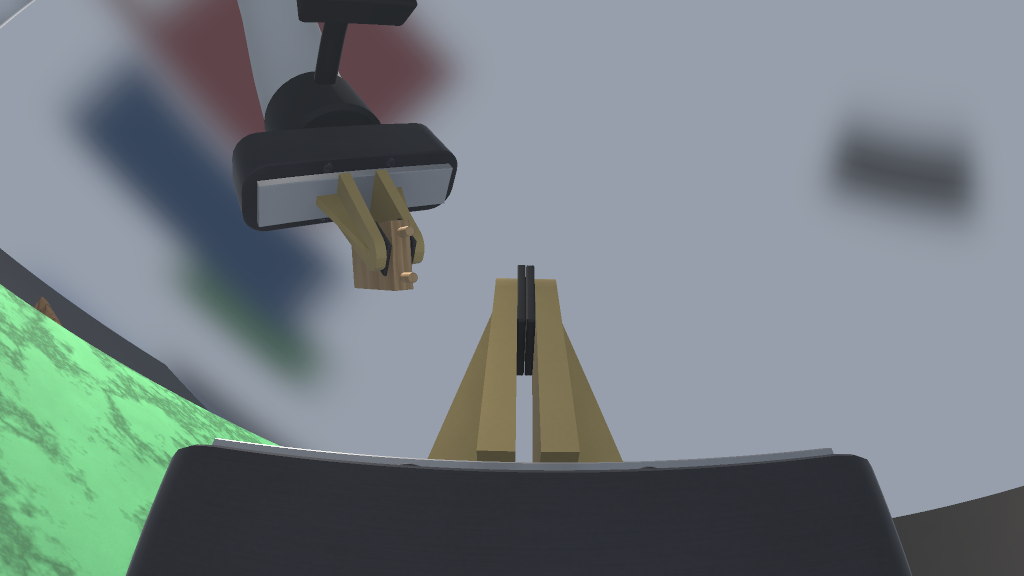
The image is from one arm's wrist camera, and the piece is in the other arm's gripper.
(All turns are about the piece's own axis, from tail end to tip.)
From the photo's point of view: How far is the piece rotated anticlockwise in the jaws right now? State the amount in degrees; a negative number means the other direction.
-5
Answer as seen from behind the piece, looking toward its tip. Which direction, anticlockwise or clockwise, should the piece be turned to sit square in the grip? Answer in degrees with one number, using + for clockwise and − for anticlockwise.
+5
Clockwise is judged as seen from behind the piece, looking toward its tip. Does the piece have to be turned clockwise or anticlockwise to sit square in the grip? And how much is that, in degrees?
5 degrees clockwise
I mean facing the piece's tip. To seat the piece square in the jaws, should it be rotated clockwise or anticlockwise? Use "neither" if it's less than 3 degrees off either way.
anticlockwise
